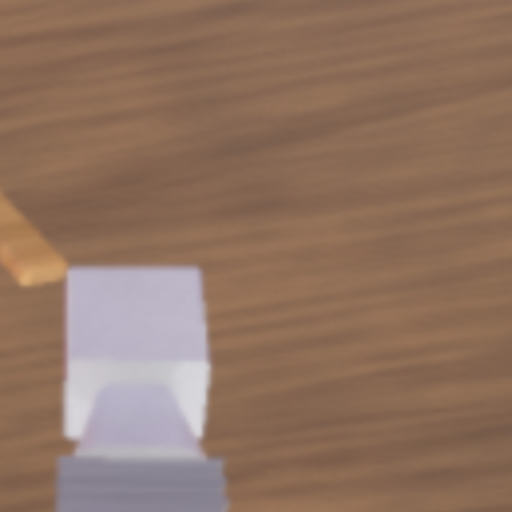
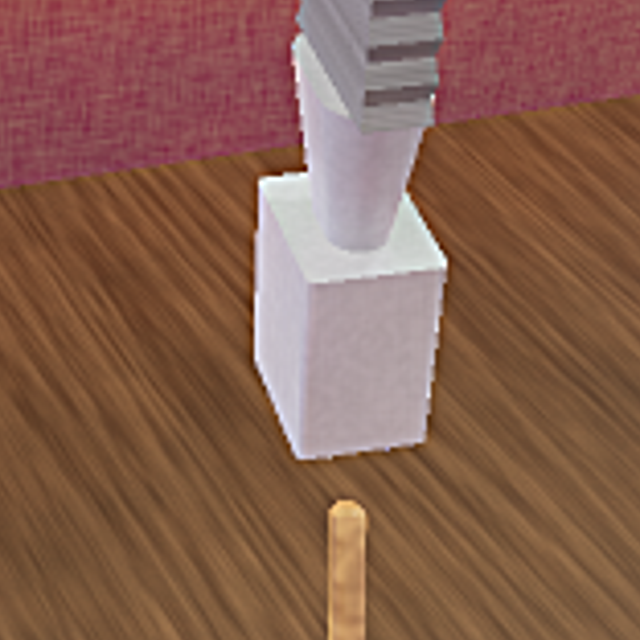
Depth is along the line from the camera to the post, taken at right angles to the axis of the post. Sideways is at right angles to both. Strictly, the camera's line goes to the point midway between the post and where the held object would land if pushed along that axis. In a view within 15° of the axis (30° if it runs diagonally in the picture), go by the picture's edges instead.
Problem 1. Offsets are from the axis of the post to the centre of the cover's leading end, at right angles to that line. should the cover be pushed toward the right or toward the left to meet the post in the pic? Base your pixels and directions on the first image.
toward the left
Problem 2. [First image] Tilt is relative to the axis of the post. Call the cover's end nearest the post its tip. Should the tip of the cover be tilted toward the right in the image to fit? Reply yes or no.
no
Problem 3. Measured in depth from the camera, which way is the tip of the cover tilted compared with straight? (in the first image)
Away from the camera
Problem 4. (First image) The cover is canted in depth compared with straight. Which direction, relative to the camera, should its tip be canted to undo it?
Toward the camera
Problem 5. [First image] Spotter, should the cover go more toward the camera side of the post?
Yes
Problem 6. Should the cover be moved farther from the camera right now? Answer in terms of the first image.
No
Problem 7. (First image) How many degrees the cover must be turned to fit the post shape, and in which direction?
14° clockwise
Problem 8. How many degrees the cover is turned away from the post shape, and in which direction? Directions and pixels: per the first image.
14° counterclockwise
